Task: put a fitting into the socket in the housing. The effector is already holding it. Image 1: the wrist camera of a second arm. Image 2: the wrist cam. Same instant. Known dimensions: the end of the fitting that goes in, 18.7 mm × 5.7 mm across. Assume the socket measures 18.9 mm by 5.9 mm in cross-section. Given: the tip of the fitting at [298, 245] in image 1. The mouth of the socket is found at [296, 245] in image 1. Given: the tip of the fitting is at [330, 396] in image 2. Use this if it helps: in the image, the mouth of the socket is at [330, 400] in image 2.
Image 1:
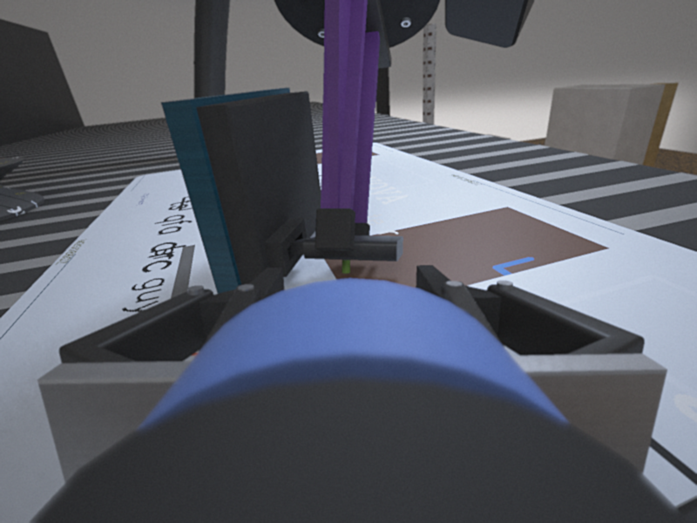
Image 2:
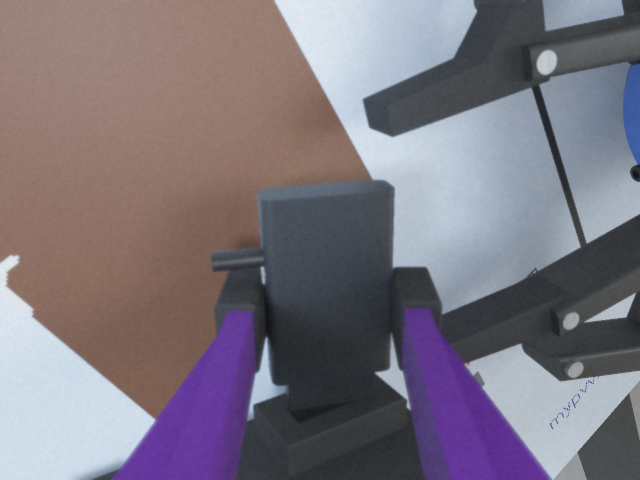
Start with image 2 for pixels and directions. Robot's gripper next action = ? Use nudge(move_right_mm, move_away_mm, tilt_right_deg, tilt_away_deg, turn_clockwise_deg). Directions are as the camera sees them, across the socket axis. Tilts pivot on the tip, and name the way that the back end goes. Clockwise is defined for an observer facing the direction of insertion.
nudge(0.0, 0.0, 0, 0, -18)
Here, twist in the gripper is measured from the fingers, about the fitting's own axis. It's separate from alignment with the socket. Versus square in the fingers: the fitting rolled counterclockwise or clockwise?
counterclockwise
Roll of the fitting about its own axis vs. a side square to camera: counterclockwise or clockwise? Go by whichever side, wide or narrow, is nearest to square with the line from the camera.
counterclockwise
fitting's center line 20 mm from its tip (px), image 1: [340, 246]
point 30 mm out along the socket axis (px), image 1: [359, 247]
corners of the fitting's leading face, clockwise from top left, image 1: [290, 242], [305, 238], [305, 249], [290, 254]
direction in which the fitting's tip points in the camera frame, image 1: [-0.97, -0.03, 0.24]
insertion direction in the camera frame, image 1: [-0.97, -0.03, 0.24]
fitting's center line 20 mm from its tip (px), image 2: [328, 315]
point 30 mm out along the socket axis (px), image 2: [327, 276]
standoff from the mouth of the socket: 1.1 mm
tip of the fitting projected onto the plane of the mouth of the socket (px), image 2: [330, 400]
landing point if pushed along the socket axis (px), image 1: [296, 245]
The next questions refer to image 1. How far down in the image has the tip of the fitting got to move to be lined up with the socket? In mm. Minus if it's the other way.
0.0
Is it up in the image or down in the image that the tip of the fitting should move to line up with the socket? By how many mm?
0.0 mm
